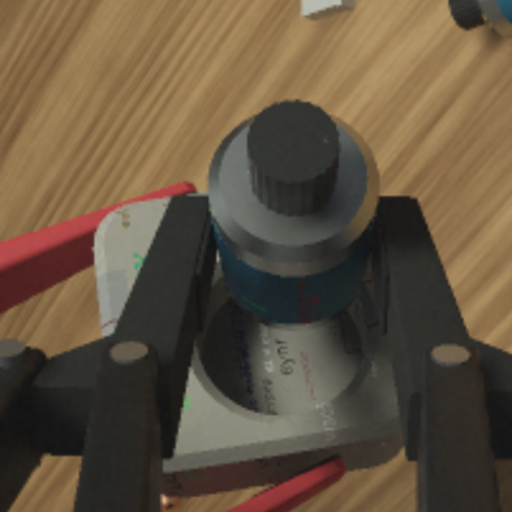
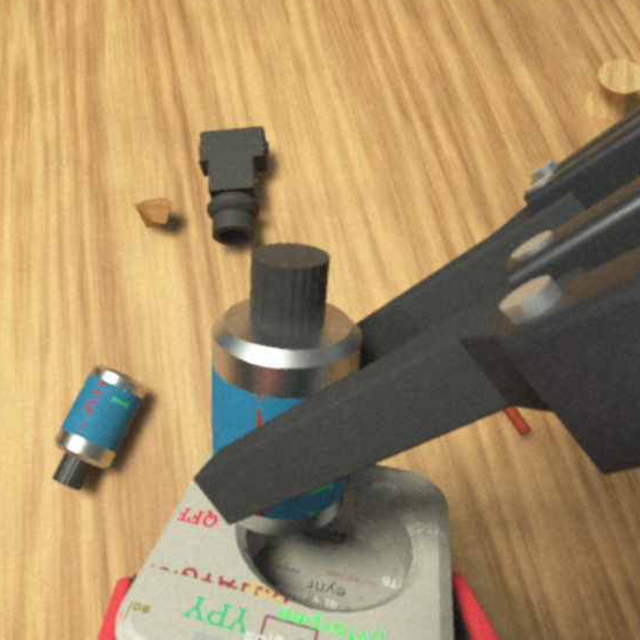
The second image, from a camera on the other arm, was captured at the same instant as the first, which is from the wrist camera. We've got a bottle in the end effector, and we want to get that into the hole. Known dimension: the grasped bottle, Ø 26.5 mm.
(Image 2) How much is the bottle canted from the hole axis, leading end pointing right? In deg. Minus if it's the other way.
-1
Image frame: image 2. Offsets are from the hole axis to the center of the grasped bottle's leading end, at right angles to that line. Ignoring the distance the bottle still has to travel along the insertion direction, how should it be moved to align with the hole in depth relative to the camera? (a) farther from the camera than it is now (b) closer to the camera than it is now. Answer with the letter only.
b
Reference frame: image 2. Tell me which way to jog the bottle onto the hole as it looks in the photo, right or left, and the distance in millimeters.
Right, 10 millimeters
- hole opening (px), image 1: (280,329)
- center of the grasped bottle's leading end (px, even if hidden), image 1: (294,265)
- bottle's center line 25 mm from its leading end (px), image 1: (293,212)
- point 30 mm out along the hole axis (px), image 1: (277,269)
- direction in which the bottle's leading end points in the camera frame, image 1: [-0.04, 0.40, 0.92]
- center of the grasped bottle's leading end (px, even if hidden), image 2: (277,491)
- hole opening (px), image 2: (328,527)
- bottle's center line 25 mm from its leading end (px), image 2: (283,385)
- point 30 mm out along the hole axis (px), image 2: (338,393)
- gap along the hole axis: 2 mm
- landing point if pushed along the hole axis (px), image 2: (277,499)
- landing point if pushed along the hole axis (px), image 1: (294,269)
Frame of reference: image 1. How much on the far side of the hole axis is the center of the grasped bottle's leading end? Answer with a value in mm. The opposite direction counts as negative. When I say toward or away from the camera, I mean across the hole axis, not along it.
12
